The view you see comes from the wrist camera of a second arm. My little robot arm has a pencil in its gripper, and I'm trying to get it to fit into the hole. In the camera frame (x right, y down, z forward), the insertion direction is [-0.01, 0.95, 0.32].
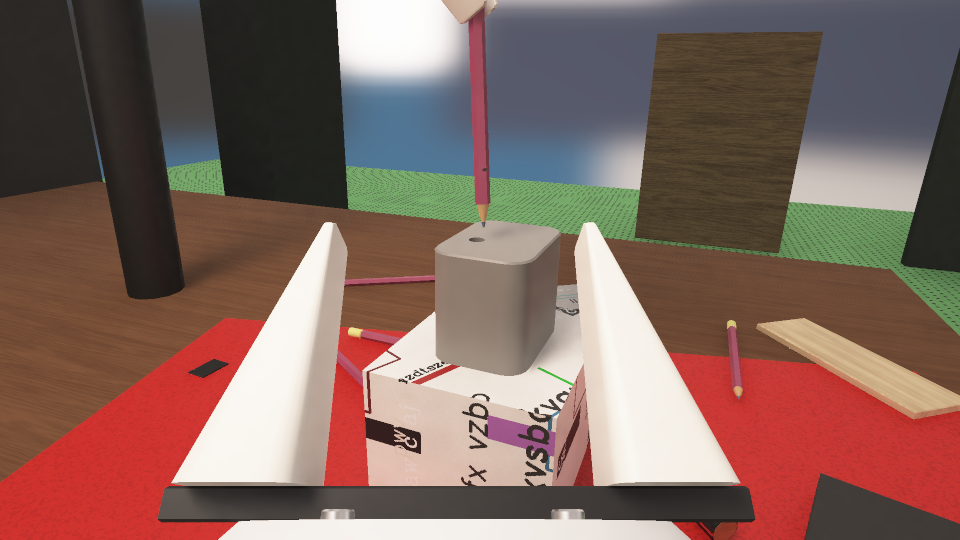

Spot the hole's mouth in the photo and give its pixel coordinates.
[476, 239]
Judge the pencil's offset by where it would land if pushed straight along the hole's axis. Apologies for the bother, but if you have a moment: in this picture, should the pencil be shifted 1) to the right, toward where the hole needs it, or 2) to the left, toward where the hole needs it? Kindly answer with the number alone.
2
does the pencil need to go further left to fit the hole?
yes
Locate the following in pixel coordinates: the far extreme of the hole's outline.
[476, 237]
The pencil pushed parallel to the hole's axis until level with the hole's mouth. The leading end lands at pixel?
[483, 239]
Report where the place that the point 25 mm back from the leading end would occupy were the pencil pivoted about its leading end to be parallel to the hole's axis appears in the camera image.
[484, 175]
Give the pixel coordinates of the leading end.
[483, 227]
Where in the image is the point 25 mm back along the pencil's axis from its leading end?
[481, 174]
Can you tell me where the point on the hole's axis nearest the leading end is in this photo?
[477, 227]
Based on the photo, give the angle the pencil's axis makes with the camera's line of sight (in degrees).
78°
